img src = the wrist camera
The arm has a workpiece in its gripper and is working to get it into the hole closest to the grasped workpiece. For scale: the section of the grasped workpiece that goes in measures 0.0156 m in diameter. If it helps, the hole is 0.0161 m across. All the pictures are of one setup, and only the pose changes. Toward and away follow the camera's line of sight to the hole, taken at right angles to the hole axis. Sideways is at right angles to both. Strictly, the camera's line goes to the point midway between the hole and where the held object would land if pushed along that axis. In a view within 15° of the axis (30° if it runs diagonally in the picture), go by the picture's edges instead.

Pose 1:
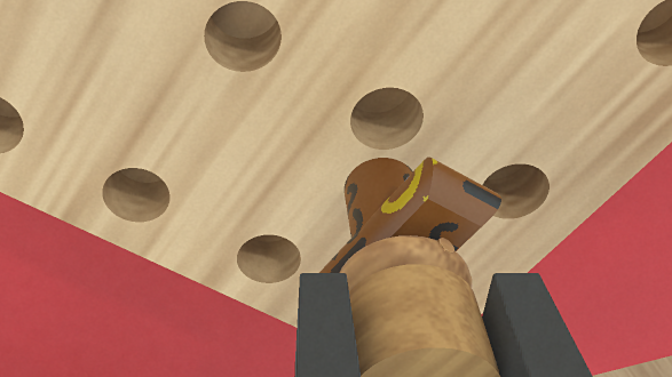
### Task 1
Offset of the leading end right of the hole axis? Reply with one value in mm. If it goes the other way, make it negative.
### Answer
-5

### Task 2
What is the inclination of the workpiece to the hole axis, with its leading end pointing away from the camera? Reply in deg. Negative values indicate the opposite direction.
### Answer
-2

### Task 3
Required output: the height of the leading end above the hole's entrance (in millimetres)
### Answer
12 mm

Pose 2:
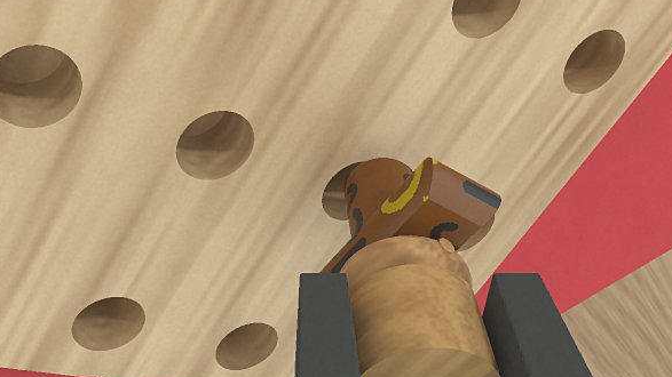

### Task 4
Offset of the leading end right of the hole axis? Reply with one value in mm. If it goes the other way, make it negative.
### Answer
5

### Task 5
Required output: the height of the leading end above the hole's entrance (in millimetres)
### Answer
4 mm

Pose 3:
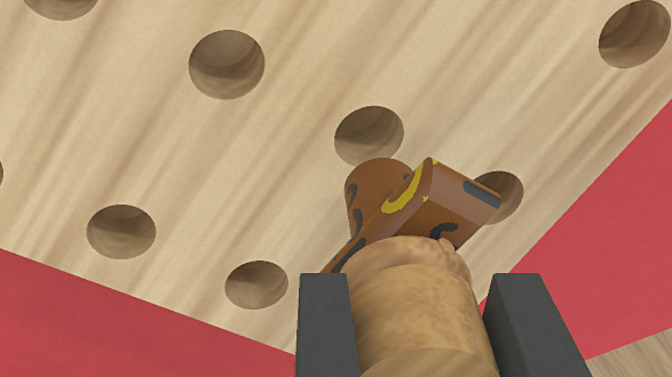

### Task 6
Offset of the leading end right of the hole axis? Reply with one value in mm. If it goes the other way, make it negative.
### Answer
-2

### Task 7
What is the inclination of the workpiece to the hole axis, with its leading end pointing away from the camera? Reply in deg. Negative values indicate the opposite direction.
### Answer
-1

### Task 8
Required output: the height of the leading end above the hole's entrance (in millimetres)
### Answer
13 mm

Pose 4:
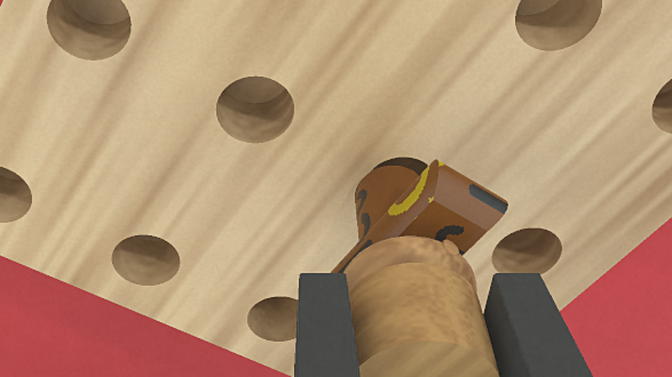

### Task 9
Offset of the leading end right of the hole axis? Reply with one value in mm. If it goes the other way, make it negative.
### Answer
-2

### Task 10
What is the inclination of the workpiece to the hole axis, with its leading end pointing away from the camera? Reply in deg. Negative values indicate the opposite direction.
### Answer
3

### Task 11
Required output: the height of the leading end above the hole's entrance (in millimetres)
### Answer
3 mm
